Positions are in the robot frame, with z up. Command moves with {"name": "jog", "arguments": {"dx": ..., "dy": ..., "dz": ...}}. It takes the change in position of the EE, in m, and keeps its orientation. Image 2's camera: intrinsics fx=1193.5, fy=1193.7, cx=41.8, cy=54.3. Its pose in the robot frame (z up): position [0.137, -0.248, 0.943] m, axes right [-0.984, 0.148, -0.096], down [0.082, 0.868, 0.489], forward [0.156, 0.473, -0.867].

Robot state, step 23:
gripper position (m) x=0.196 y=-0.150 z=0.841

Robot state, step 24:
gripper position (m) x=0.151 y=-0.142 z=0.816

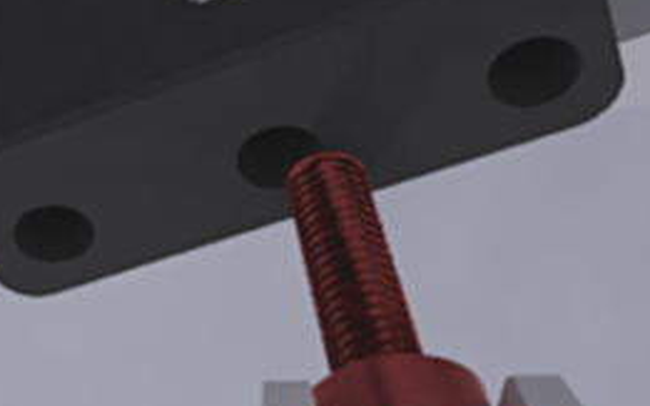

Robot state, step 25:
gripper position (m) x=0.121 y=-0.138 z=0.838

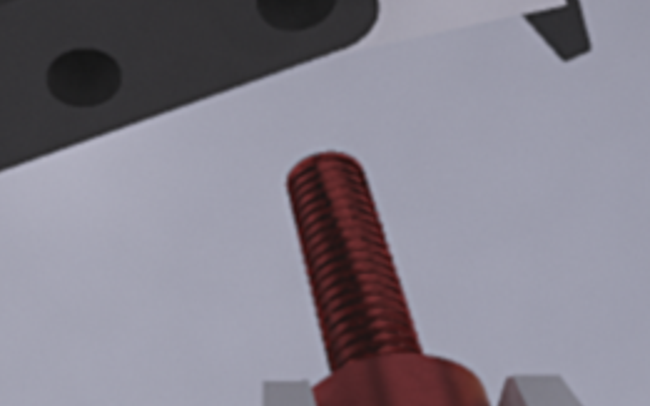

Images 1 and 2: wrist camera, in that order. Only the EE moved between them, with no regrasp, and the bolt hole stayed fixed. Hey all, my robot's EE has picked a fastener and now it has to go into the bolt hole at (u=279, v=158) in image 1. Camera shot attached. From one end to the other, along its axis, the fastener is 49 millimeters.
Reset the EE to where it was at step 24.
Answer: {"name": "jog", "arguments": {"dx": 0.030, "dy": -0.004, "dz": -0.022}}
